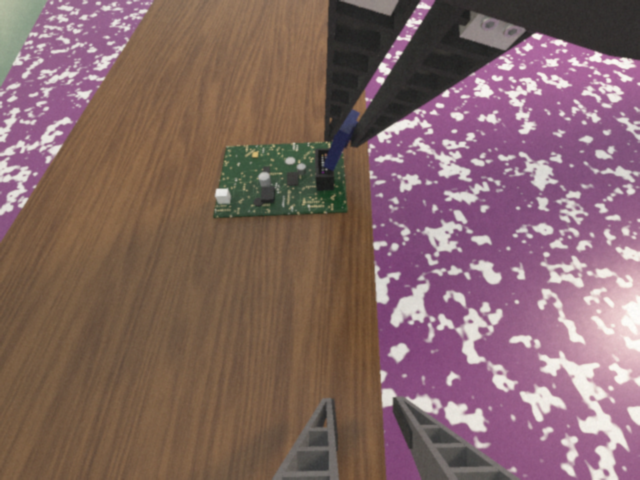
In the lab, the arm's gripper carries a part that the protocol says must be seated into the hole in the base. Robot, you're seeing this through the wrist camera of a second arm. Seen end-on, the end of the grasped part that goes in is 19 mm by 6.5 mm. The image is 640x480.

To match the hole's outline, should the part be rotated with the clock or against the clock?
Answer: against

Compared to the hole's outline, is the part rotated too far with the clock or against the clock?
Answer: with

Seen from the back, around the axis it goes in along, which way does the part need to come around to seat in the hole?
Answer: Counterclockwise

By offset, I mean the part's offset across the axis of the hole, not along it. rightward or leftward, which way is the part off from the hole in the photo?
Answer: rightward

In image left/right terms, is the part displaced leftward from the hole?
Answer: No

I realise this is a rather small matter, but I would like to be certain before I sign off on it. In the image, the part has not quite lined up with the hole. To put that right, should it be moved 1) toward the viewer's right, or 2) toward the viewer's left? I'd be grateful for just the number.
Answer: 2

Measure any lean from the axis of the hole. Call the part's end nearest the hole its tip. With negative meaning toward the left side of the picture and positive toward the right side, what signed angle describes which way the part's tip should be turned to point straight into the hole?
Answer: +18°

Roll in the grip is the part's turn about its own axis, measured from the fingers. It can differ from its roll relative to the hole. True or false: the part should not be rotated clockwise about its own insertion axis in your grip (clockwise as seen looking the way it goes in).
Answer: True

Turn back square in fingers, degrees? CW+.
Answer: -21°
